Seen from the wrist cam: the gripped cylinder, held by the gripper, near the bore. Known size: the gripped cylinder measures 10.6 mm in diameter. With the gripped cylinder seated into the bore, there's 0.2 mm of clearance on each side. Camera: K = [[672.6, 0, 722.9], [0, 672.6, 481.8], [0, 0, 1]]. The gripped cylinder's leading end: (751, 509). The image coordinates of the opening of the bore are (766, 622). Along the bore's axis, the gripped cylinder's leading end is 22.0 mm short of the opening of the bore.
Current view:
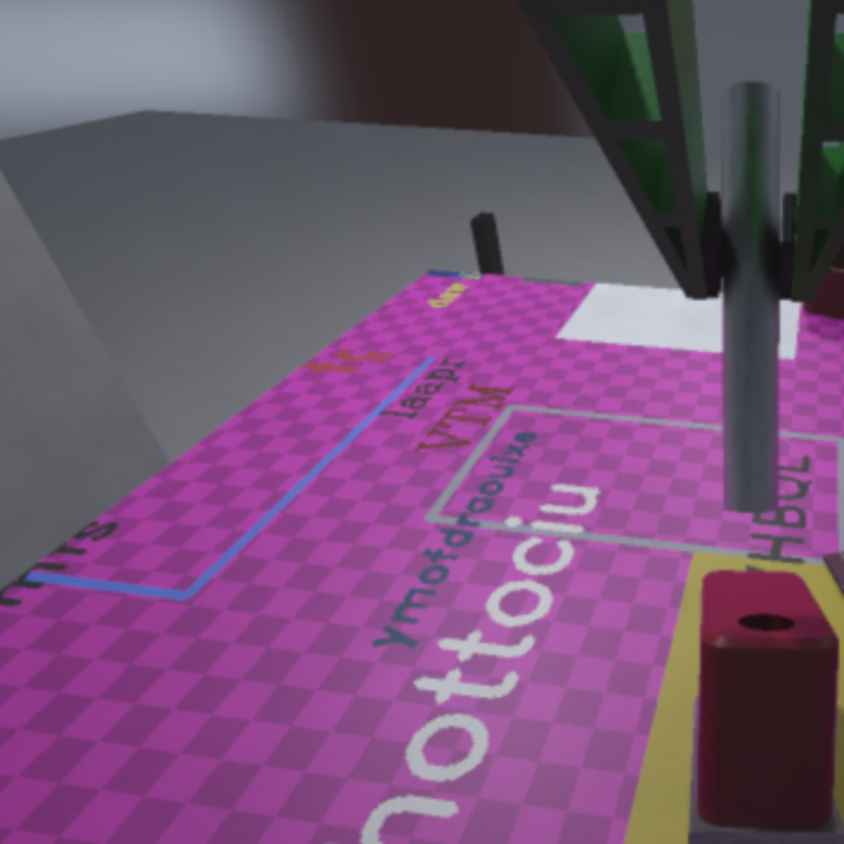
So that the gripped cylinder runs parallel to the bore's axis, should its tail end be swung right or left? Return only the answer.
right
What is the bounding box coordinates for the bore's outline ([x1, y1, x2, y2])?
[737, 613, 794, 631]
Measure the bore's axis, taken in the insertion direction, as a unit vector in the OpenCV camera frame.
[-0.02, 1.00, 0.09]
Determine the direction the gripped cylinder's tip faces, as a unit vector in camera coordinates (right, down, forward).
[0.01, 1.00, 0.09]
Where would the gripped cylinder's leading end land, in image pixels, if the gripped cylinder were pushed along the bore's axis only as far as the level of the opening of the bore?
(748, 622)
